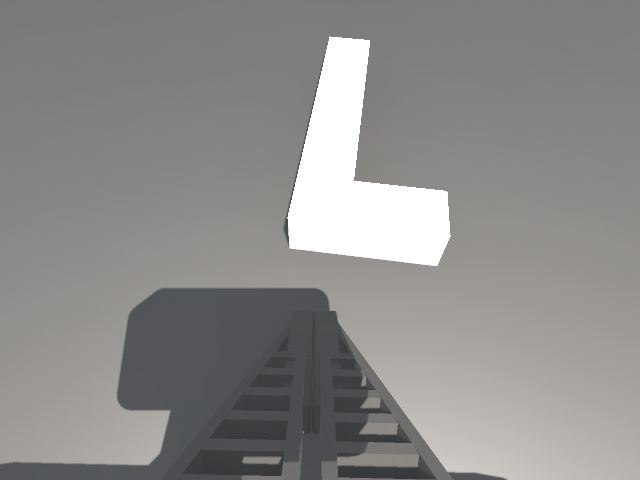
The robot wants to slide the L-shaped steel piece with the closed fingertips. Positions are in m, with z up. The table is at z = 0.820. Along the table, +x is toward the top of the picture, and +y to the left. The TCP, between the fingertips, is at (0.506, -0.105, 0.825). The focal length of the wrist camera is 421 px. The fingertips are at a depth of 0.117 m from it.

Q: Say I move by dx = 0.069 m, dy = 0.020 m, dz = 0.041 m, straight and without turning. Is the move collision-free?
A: Yes

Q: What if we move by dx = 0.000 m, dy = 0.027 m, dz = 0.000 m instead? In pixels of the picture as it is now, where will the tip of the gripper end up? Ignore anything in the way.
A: (215, 320)
